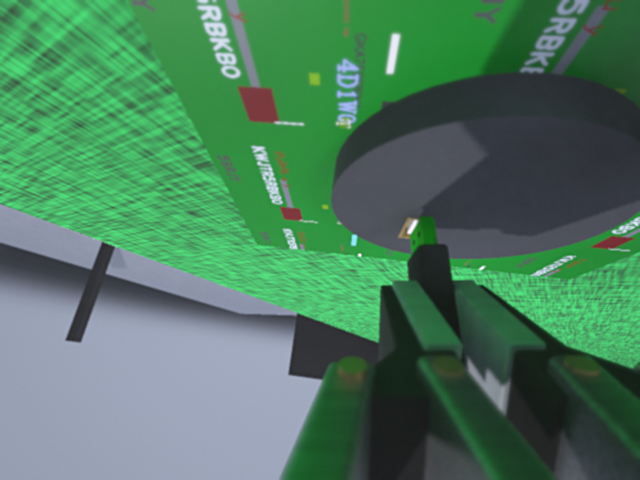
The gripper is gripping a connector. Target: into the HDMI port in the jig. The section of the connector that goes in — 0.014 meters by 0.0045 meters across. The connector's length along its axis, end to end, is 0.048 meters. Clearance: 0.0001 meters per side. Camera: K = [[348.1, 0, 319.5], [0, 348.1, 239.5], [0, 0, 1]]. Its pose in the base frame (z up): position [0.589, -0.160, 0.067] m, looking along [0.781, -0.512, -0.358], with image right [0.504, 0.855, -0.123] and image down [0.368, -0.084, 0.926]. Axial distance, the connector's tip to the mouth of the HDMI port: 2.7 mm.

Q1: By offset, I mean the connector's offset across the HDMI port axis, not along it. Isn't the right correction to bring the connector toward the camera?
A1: No
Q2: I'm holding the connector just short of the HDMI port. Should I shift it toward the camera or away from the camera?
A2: I should shift it away from the camera.
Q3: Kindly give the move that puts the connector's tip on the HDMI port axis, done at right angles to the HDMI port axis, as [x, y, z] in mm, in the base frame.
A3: [7.9, -5.3, 0.0]
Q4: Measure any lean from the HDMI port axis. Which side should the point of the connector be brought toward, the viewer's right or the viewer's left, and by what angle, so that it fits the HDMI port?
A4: The viewer's right, 7°
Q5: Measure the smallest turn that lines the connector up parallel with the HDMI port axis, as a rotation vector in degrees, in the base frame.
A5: [6, -3, 0]
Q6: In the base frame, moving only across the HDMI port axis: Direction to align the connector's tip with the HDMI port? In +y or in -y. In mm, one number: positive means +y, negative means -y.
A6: -5
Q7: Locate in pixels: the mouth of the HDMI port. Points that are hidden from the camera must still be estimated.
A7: (413, 229)
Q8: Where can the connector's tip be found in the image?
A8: (422, 225)
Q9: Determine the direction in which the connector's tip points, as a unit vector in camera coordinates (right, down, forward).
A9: [0.00, -0.93, 0.36]
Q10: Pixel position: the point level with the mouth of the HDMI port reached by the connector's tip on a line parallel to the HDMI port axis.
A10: (422, 217)
